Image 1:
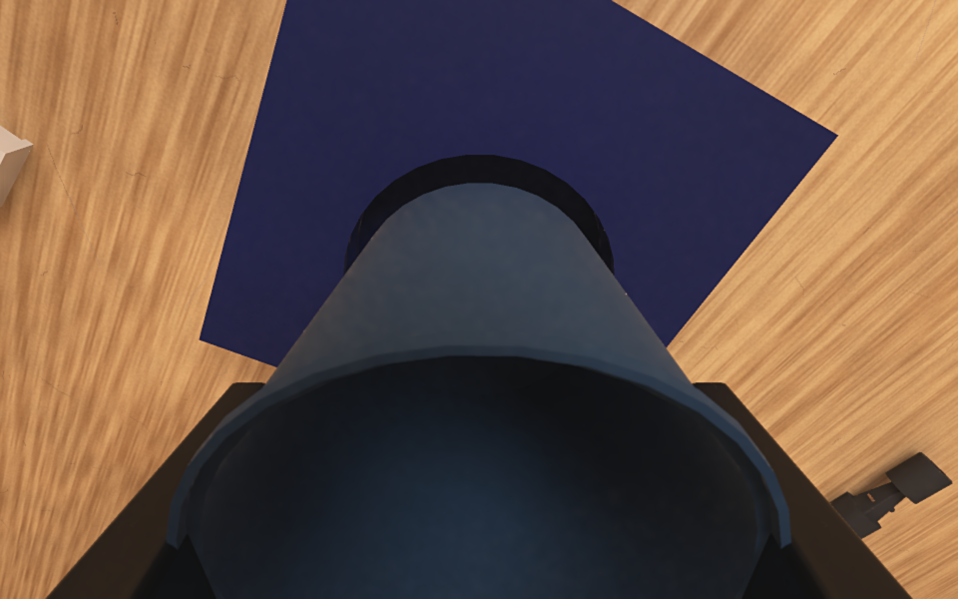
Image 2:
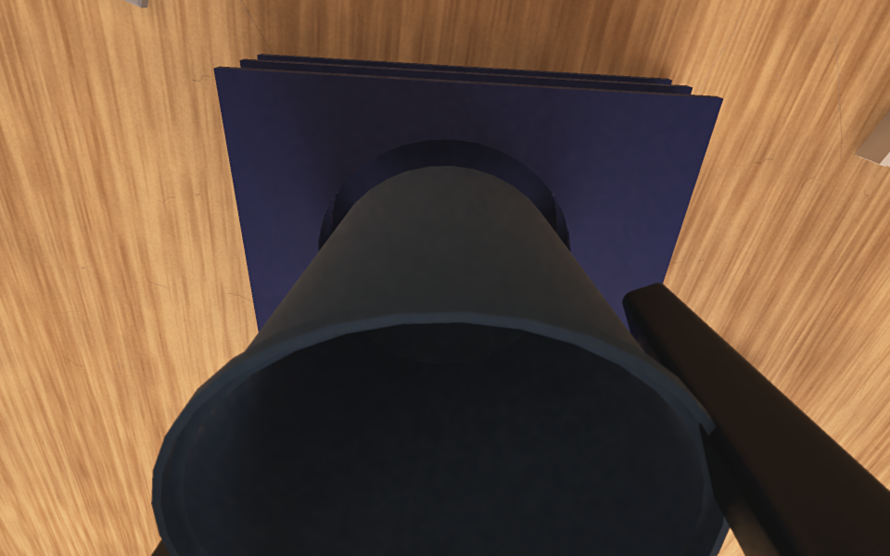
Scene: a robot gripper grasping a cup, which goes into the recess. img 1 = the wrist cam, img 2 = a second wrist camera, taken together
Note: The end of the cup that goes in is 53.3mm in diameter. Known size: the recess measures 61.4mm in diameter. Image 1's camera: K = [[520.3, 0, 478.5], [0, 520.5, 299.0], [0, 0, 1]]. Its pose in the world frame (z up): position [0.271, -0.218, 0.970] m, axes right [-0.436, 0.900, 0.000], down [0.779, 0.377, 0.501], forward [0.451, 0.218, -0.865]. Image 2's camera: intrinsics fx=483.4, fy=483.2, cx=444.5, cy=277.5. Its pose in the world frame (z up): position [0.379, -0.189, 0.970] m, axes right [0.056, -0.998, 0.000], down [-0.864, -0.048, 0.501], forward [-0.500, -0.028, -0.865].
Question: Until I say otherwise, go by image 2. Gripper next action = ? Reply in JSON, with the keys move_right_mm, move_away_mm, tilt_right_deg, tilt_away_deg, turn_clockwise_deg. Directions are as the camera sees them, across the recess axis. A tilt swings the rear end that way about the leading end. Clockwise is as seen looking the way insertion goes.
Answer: {"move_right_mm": 0.0, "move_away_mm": 0.0, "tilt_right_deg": 0, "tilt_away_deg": 0, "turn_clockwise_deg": 0}

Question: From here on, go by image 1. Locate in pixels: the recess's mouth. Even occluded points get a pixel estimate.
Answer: (478, 289)

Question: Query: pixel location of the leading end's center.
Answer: (478, 301)

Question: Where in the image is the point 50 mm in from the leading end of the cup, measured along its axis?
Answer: (478, 486)

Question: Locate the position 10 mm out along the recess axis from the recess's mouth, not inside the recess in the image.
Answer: (478, 312)

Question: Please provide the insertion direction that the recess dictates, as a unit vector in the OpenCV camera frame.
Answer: [0.00, -0.50, 0.87]

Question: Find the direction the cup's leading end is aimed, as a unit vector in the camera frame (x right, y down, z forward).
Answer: [0.00, -0.50, 0.87]

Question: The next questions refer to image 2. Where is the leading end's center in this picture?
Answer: (444, 276)

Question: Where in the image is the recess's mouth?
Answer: (444, 265)

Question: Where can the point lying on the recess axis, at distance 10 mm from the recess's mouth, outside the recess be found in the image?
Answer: (444, 286)

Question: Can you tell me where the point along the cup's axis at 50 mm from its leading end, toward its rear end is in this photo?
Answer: (443, 448)

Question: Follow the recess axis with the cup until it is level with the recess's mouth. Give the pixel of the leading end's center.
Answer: (444, 265)

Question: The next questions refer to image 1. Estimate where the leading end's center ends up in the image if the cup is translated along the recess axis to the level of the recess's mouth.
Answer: (478, 289)
